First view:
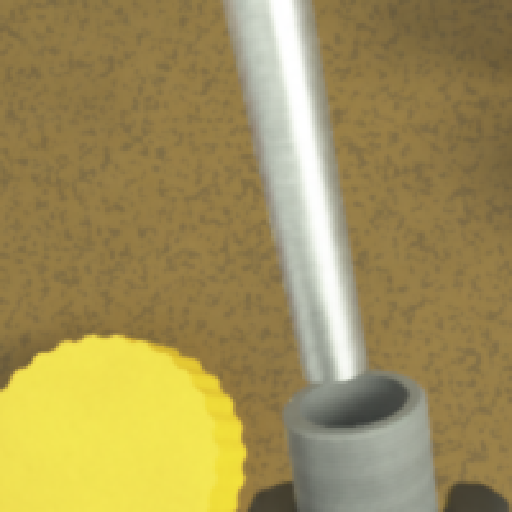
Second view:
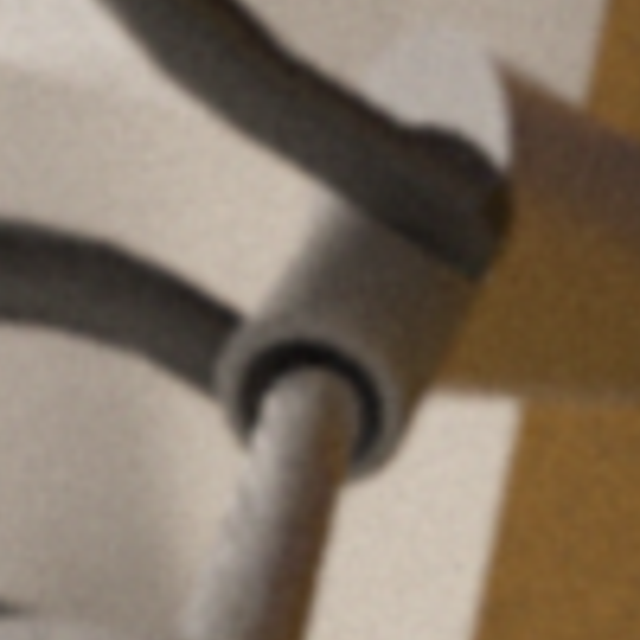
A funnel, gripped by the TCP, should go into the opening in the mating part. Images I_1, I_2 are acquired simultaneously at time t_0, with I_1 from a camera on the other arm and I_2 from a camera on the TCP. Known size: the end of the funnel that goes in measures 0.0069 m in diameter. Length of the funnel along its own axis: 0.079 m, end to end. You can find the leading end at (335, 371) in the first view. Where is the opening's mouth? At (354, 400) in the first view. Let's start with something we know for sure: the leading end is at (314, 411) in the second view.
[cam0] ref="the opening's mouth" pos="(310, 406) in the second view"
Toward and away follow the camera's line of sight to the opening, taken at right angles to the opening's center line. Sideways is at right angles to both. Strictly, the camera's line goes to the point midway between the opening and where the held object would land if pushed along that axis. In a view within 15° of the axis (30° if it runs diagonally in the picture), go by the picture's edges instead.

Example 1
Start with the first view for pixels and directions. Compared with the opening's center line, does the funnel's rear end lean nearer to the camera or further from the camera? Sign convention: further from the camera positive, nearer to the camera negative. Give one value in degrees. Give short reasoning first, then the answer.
If it were straight, the funnel would be seen about 64° from end-on
It's seen about 71° from end-on
Its rear end leans 71 - 64 = 7° further from the camera, so its leading end points nearer to the camera
Final answer: +7
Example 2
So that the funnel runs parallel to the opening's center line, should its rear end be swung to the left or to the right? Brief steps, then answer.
Leading end at (335, 371)
20 mm back along its center line: (293, 141)
If it were straight, that would be at (304, 146)
The difference has a component of 10.0 px to the left
At about 13.02 px/mm, that's 10.0 / 13.02 = 0.8 mm
Its rear end leans asin(0.8 / 20) = 2° that way, so its leading end points to the right
Final answer: Right
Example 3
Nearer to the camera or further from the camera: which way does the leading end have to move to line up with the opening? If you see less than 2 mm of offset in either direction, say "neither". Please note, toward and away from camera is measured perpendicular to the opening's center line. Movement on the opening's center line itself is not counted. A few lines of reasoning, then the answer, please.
The first view: leading end at (335, 371), opening at (354, 400)
The second view: leading end at (314, 411), opening at (310, 406)
Let g be the gap along the axis, d the offset away from the first view's camera, and s the offset to the right in the first view
s ≈ -1.2 mm
In the first view it looks 2.7 mm out along the axis: 0.88 g + 0.47 d = 2.7
In the second view it looks 0.3 mm across the axis (right is positive): 0.92 d + 0.38 s = 0.3
Solving: g = 2.6 mm, d = 0.8 mm
Final answer: neither
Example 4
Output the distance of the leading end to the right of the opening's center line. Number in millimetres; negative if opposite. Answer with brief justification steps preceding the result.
Leading end at (335, 371), opening at (354, 400)
Gap along the axis ≈ 2.7 mm
Pushed straight in, it lands at (339, 398)
Its miss has a component of 14.6 px to the left
Scale that way ≈ 11.87 px/mm
Offset = 14.6 / 11.87 = 1.2 mm
Final answer: -1.2
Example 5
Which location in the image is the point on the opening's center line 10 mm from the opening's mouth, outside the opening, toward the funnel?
(340, 295)
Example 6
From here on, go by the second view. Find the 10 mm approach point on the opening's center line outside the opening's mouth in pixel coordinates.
(264, 484)
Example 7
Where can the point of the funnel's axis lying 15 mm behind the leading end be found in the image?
(277, 531)
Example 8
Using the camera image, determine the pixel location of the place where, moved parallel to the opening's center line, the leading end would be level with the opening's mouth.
(325, 391)
